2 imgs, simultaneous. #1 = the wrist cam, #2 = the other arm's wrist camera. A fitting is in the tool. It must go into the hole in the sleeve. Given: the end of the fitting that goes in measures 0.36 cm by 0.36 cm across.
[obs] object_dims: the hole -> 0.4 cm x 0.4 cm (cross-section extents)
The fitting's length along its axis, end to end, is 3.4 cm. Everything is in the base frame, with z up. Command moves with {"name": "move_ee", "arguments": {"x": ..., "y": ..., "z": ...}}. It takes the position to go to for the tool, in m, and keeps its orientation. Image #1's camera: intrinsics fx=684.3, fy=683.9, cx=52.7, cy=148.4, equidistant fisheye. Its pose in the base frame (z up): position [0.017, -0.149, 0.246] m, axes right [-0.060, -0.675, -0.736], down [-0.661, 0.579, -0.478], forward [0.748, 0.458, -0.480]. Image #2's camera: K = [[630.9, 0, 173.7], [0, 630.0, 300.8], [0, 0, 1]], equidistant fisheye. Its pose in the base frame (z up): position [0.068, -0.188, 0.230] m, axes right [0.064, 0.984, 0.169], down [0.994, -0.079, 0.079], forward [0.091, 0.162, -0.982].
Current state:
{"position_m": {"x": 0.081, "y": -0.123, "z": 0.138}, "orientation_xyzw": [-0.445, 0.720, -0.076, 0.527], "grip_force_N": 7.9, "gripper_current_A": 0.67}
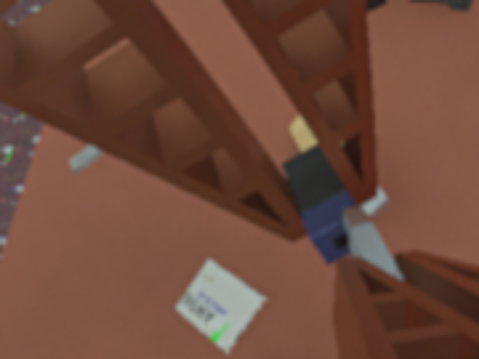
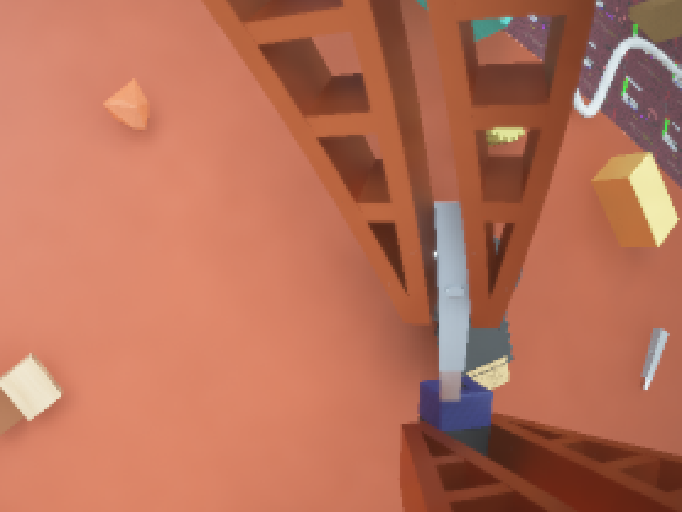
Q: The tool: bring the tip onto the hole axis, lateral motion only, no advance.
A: {"name": "move_ee", "arguments": {"x": 0.081, "y": -0.118, "z": 0.132}}
